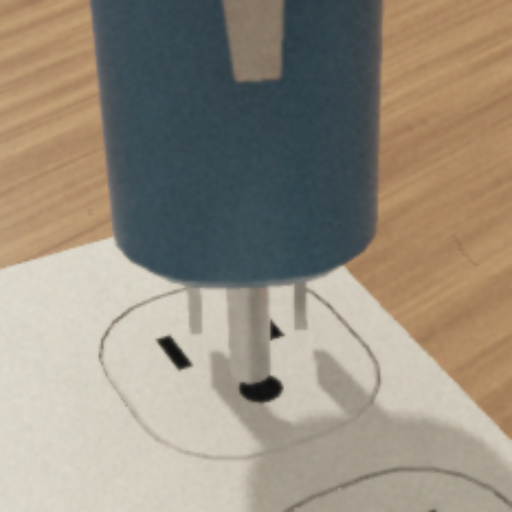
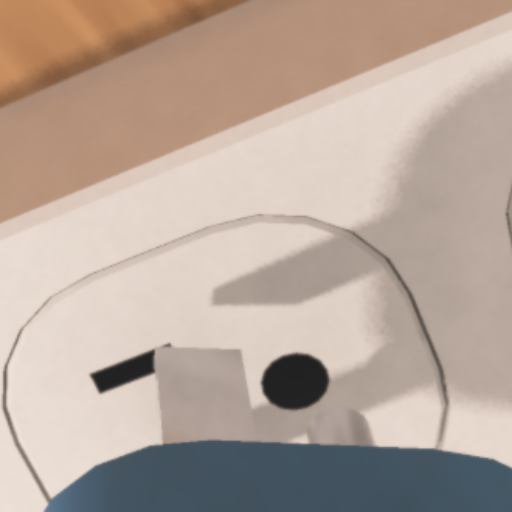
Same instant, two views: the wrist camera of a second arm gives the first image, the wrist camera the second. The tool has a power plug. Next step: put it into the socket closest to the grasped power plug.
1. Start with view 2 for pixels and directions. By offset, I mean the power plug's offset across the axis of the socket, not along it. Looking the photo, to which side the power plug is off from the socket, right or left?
Right
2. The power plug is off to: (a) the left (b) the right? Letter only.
b
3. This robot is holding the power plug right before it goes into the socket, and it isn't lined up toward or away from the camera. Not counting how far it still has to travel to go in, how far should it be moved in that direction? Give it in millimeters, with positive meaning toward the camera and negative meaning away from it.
-0.7 mm
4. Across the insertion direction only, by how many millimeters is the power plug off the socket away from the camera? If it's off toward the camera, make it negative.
-0.7 mm
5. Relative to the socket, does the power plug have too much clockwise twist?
Yes.
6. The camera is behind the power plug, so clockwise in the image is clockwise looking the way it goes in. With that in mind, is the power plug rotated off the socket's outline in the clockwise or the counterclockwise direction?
It's rotated off in the clockwise direction.
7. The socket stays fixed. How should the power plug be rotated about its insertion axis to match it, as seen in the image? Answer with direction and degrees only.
counterclockwise 25 degrees
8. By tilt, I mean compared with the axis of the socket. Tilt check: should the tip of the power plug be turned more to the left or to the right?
left
